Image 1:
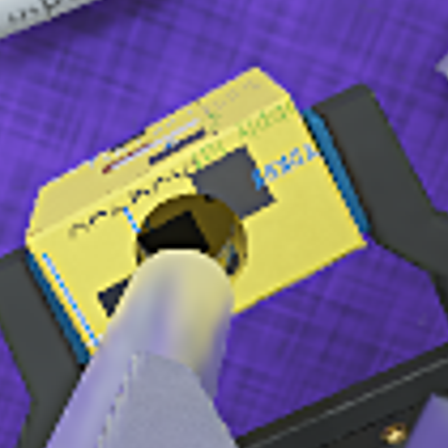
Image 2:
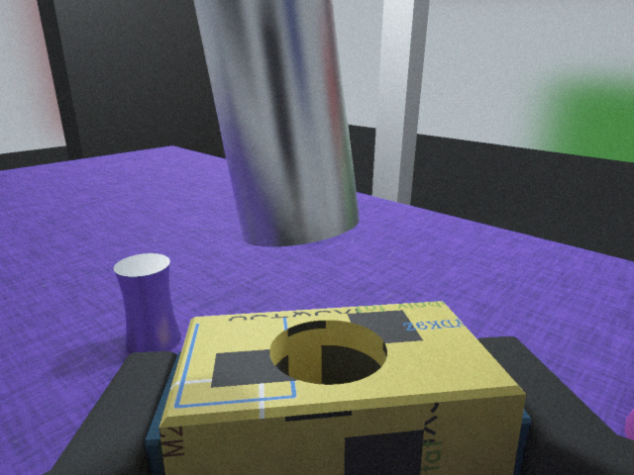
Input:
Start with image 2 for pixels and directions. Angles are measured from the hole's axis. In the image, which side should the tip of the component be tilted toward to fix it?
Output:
Left
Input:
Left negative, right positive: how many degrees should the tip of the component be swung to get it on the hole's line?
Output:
-8°
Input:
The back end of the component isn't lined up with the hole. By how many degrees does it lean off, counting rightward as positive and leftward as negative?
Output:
-8°
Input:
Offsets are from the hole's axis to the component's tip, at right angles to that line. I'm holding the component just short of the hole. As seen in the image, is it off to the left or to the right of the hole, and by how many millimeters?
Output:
To the left, 4.0 mm
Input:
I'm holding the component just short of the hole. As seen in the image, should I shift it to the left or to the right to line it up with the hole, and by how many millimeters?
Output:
To the right, 4.0 mm
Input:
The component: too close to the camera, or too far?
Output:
Too close
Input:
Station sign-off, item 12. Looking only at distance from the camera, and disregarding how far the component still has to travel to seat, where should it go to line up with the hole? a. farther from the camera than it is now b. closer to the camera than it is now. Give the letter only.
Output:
a
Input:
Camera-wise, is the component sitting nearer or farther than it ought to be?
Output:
nearer
